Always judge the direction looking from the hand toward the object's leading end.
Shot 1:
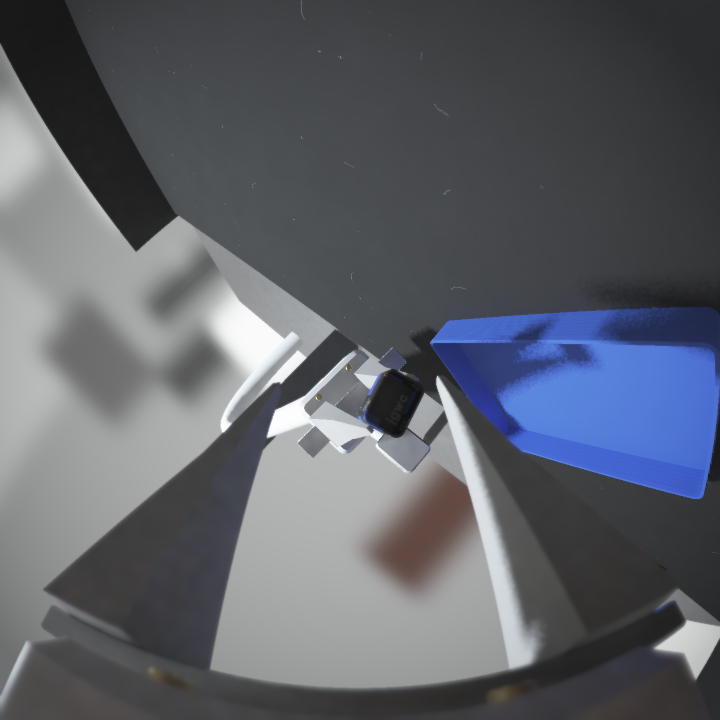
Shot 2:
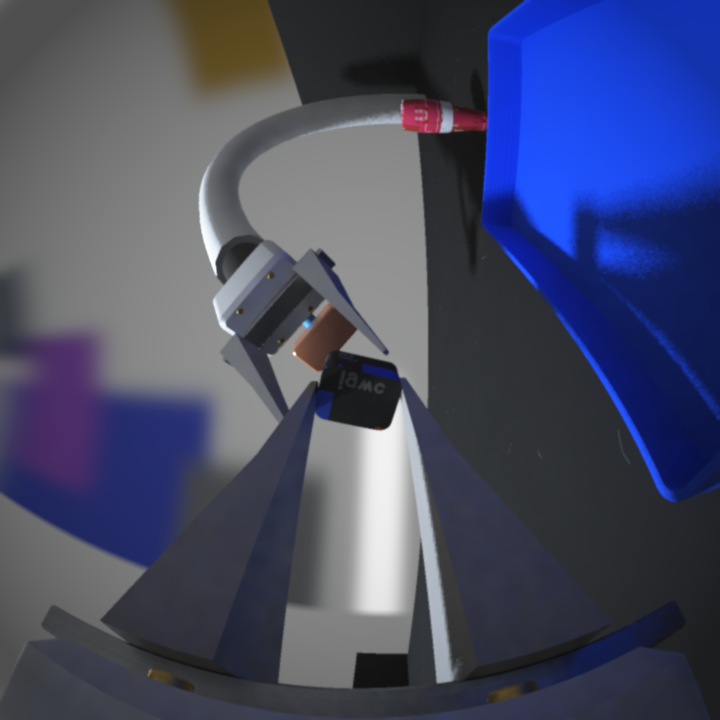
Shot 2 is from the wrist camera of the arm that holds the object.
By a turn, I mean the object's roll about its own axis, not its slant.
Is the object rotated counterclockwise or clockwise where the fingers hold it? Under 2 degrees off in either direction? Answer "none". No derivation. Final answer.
clockwise
